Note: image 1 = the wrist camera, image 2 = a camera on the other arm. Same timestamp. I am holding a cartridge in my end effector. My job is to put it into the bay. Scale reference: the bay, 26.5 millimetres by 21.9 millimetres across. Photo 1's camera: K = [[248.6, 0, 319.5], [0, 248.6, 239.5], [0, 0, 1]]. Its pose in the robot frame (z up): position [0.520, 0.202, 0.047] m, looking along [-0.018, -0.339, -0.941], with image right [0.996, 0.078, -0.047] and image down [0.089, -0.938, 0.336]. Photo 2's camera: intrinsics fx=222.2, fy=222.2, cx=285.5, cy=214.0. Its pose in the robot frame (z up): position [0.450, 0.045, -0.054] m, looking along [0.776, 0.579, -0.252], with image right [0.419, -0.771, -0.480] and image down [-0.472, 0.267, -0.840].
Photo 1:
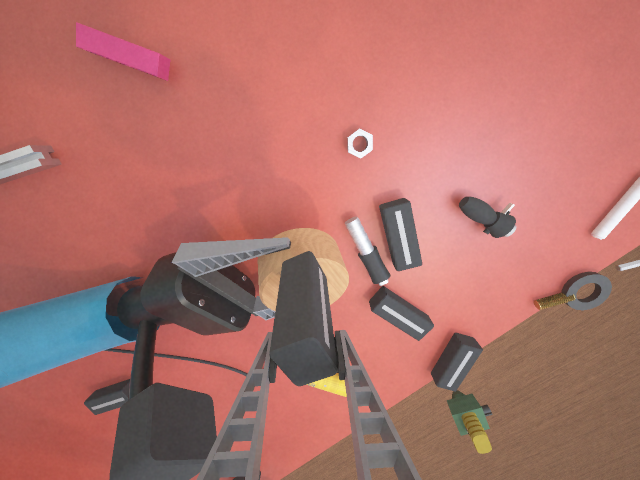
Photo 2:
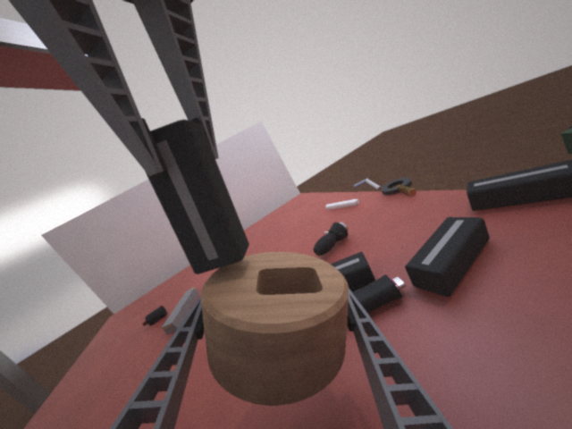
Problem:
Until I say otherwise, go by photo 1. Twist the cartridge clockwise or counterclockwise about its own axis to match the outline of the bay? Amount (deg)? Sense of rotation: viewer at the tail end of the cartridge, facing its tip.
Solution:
counterclockwise, 4°
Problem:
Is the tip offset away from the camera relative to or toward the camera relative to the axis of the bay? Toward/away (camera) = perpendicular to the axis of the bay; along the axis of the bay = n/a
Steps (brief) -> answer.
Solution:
Photo 1: tip at (304, 270), bay at (306, 296)
Photo 2: tip at (224, 258), bay at (288, 279)
Let g be the gap along the axis, d the offset away from photo 1's camera, and s the offset to the right in photo 1
s ≈ 2.1 mm
In photo 1 it looks -14.3 mm out along the axis: 0.84 g + 0.55 d = -14.3
In photo 2 it looks -30.5 mm across the axis (right is positive): 0.95 d + 0.3 s = -30.5
Solving: g = 4.4 mm, d = -32.8 mm
=> toward
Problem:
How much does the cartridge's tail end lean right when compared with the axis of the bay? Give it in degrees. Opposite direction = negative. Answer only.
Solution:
-7
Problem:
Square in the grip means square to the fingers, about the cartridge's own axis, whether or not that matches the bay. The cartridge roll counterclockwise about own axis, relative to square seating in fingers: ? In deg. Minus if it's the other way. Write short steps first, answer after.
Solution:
Across its tip, its midline runs from (291, 276) to (318, 265)
Square in the fingers, that would run from (289, 271) to (320, 270)
So it's rolled about 26° counterclockwise
=> 26
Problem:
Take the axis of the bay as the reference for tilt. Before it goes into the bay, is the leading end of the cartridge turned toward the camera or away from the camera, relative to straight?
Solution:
away
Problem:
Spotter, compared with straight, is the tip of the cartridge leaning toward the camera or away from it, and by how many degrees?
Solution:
Away from the camera, 16°
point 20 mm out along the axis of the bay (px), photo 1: (312, 322)
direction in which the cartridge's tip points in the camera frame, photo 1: [-0.05, -0.48, 0.88]
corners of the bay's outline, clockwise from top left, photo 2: (258, 268), (314, 266), (324, 292), (255, 295)
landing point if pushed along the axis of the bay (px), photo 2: (224, 267)
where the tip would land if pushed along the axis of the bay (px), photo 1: (303, 265)
